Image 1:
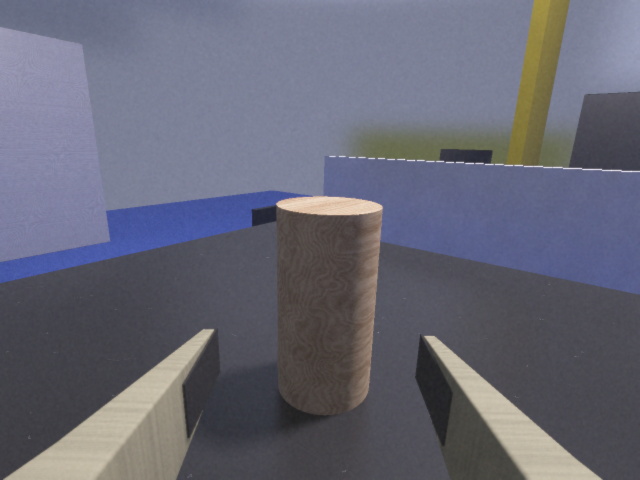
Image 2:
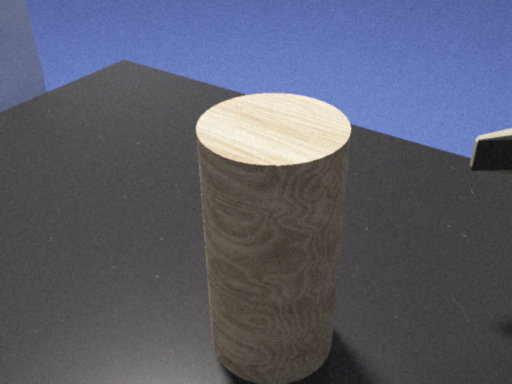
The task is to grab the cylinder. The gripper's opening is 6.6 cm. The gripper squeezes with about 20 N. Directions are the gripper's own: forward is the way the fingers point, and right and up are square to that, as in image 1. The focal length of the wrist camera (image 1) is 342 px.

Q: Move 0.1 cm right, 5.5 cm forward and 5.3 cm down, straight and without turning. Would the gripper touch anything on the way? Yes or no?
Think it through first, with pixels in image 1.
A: Path of the gripper's tip: (318, 353) to (319, 379)
Height above the table: 8.6 cm to 3.3 cm
Nothing is in the way.
Answer: No

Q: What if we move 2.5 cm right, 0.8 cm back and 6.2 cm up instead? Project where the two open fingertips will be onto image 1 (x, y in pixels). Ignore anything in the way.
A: (291, 164) and (543, 171)

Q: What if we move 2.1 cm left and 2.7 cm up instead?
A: (146, 271) and (357, 277)
